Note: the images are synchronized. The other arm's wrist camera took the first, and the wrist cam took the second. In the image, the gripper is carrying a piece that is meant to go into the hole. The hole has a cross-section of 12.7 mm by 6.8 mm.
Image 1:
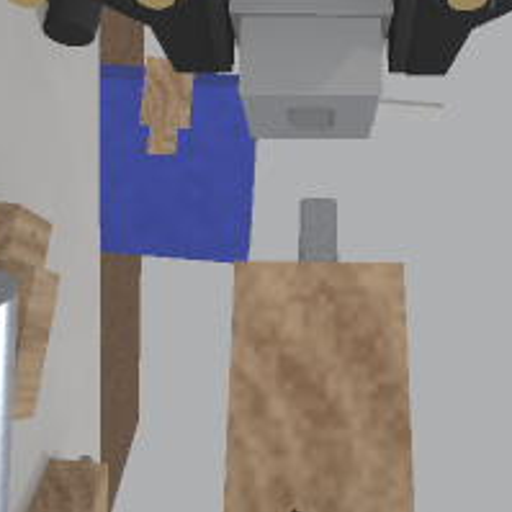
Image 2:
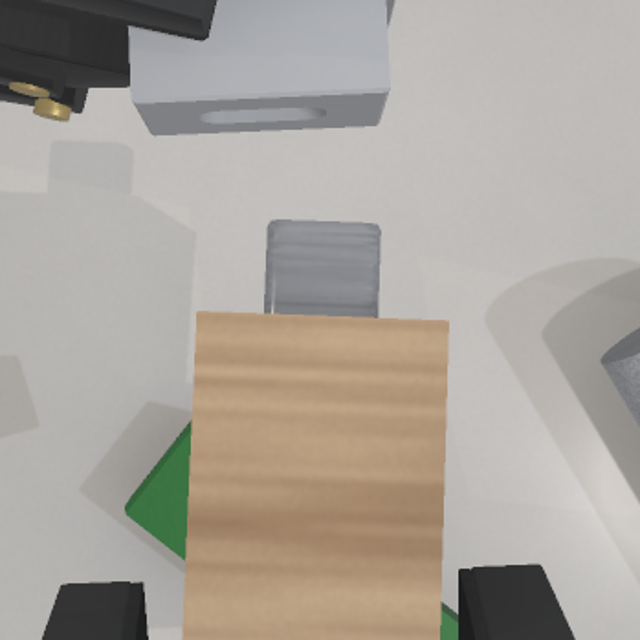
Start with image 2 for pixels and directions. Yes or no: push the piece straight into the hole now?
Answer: No. Tilt the piece's back end 5° right, pivoting on its leading end. Shift the piece 5.6 mm left and 1.1 mm away from the camera. Then slide it straight in.

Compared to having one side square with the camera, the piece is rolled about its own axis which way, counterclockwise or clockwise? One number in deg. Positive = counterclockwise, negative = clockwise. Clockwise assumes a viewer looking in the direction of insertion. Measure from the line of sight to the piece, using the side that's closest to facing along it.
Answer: -1
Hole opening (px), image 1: (310,119)
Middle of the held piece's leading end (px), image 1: (318,207)
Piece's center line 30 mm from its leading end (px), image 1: (317,444)
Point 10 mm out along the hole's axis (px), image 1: (309,190)
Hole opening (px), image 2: (263,115)
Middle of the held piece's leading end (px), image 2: (324,224)
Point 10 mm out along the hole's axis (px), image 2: (267,214)
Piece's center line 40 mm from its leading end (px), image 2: (309,636)
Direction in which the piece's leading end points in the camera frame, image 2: [0.04, -0.99, 0.10]
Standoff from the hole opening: 11.3 mm
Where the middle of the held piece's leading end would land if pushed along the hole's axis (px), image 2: (319,110)
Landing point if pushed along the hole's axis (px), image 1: (318,129)
